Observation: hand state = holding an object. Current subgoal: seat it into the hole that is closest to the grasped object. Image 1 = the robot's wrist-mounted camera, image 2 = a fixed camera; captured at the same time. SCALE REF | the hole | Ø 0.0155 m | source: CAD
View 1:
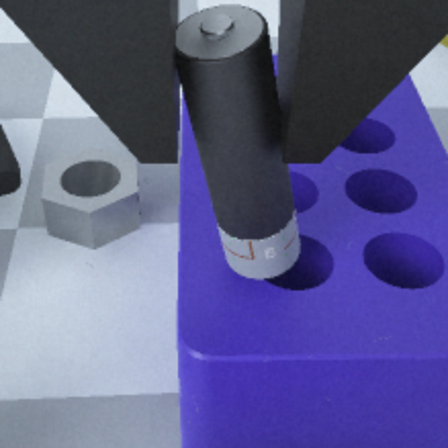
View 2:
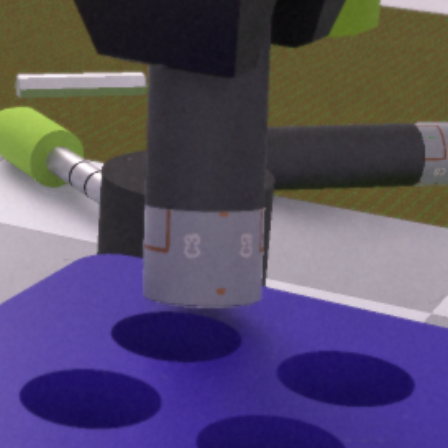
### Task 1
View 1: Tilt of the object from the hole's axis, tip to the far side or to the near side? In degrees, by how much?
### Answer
Far side, 9°
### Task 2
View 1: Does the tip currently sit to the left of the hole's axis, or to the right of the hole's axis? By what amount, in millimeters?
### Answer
Left, 6 mm
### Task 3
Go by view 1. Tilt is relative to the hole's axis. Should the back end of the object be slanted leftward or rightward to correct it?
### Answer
It should be slanted rightward.
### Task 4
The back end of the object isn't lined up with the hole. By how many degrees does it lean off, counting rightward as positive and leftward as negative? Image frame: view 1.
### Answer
-9°
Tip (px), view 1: [262, 249]
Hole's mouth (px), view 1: [293, 260]
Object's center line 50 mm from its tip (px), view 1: [218, 30]
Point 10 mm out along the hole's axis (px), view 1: [297, 221]
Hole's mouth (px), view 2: [176, 336]
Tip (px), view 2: [201, 299]
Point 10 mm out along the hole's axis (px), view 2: [181, 256]
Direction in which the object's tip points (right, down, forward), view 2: [-0.02, 0.99, 0.12]
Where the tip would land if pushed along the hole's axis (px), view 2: [200, 320]
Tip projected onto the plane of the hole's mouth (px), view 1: [262, 260]
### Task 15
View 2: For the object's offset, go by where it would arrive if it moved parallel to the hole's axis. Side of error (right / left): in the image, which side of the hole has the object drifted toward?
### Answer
Right
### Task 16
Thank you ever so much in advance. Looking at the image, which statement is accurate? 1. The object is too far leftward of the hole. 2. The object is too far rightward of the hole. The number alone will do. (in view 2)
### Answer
2
